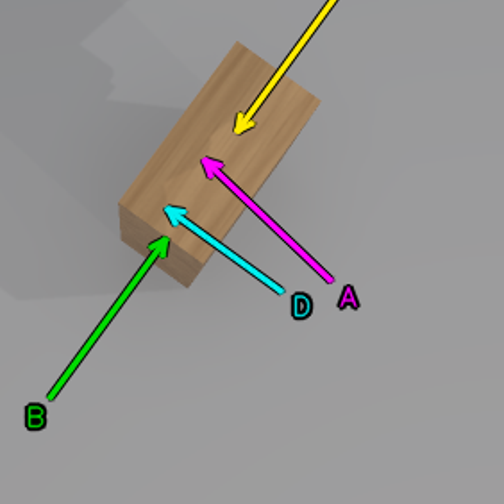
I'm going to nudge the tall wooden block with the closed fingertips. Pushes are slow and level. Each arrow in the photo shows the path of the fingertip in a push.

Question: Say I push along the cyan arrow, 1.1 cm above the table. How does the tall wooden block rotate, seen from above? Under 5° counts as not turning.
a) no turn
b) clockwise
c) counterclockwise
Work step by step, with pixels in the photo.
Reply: The push goes from [281, 291] to [168, 209].
In the photo, it goes mostly left.
The center of mass is at [209, 178]. Projected to the push's height, it's at [202, 196].
The push's line passes below the center of mass.
Pushing left, below the center of mass, turns it clockwise.
Answer: b
